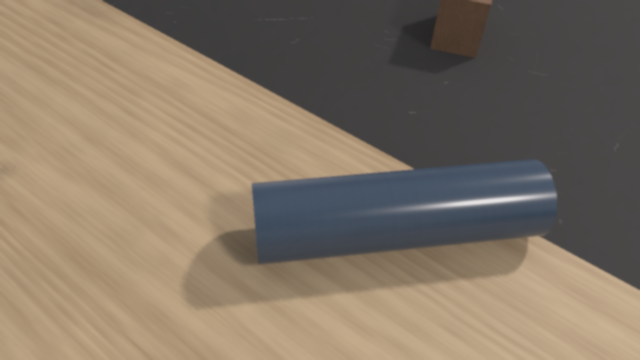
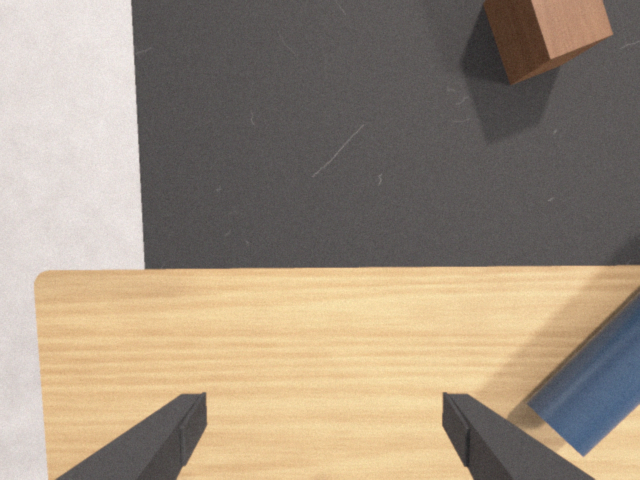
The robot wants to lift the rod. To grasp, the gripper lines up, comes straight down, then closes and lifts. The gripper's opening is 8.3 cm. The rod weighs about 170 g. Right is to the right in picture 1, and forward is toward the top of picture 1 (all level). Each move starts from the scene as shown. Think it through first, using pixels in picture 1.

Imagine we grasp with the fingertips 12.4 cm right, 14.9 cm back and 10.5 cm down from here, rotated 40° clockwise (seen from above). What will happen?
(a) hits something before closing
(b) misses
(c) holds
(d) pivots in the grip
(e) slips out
Open fingertips: (343, 170) and (388, 304)
Their height above the table: 2.0 cm
Way in: clear.
The fingers overlap it by 2.1 cm from their tips.
Width at the pads: 3.9 cm
Once gripped, the pads press on it head-on.
Weight: about 170 g
Center of mass: (399, 210), 2.1 cm horizontally from the middle of where it's gripped
The pads can hold that.
Answer: c

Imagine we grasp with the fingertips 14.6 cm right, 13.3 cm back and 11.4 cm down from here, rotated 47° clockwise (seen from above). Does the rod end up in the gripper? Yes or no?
Open fingertips: (388, 161) and (418, 286)
Their height above the table: 1.1 cm
Way in: clear.
The fingers overlap it by 2.9 cm from their tips.
Width at the pads: 4.0 cm
Once gripped, the pads press on it head-on.
Weight: about 170 g
Center of mass: (399, 210), 0.3 cm horizontally from the middle of where it's gripped
The pads can hold that.
Answer: Yes
